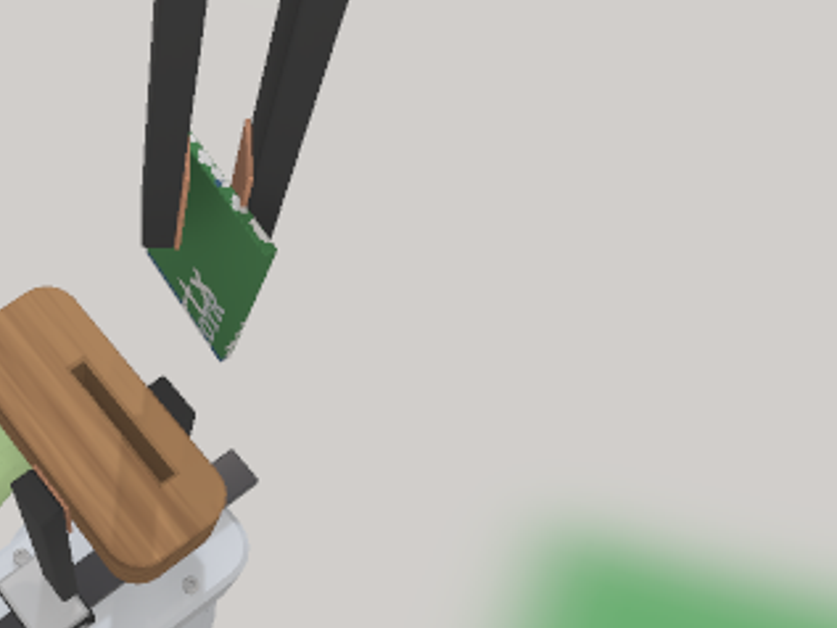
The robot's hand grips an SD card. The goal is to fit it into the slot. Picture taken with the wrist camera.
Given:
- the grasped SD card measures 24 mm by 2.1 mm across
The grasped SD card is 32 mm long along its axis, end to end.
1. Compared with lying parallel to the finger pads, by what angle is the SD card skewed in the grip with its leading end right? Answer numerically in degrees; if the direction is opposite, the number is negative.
-4

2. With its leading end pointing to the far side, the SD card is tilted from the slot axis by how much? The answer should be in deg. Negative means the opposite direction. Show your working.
Leading end at (187, 304)
30 mm back along its center line: (221, 195)
If it were straight, that would be at (204, 206)
The difference has a component of 13.0 px to the far side
At about 6.16 px/mm, that's 13.0 / 6.16 = 2.1 mm
Its tail end leans asin(2.1 / 30) = 4° that way, so its leading end points to the near side
=> -4

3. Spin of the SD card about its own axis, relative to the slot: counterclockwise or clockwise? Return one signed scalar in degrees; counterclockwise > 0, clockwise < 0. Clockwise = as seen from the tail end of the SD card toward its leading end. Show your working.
Across its leading end, its midline runs from (151, 251) to (224, 360)
Matched to the slot, that would run from (144, 255) to (232, 356)
So it's rolled about 7° clockwise
=> -7

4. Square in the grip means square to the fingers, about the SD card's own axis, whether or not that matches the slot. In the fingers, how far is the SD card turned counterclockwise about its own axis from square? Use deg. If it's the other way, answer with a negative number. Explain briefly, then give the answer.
Across its leading end, its midline runs from (151, 251) to (224, 360)
Square in the fingers, that would run from (185, 245) to (188, 367)
So it's rolled about 31° counterclockwise
=> 31

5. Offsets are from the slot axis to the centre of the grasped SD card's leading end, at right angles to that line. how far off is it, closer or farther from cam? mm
farther, 21.7 mm

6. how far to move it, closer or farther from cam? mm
closer, 21.7 mm

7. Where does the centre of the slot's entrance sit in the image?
(121, 419)

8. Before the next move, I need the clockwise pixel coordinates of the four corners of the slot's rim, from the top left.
(69, 369), (83, 359), (175, 472), (161, 482)

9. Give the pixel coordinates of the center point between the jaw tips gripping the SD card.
(204, 222)

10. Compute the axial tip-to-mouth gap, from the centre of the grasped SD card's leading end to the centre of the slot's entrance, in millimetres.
1.0 mm

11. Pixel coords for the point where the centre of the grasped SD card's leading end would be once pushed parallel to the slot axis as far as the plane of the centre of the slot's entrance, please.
(186, 307)
